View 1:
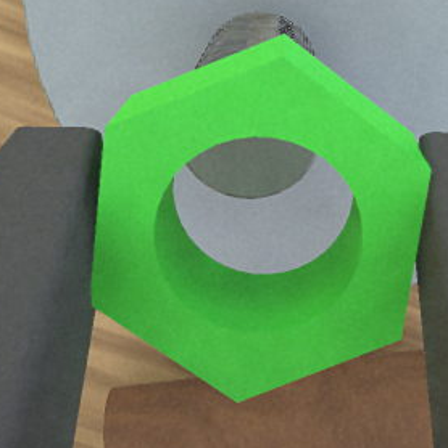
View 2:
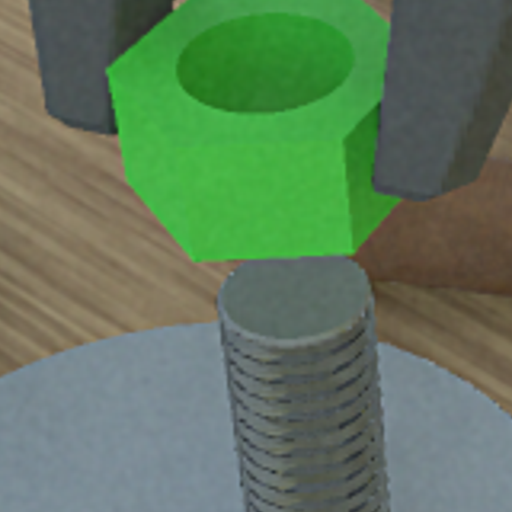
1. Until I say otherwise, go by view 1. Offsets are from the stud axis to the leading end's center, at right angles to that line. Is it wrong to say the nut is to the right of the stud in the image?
No

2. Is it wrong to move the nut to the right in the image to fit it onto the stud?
Yes

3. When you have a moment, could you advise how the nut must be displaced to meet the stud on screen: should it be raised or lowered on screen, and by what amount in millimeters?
Raised, 3.0 mm

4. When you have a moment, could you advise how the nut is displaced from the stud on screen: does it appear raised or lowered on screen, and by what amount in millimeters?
Lowered, 3.0 mm

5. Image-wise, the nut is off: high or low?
Low
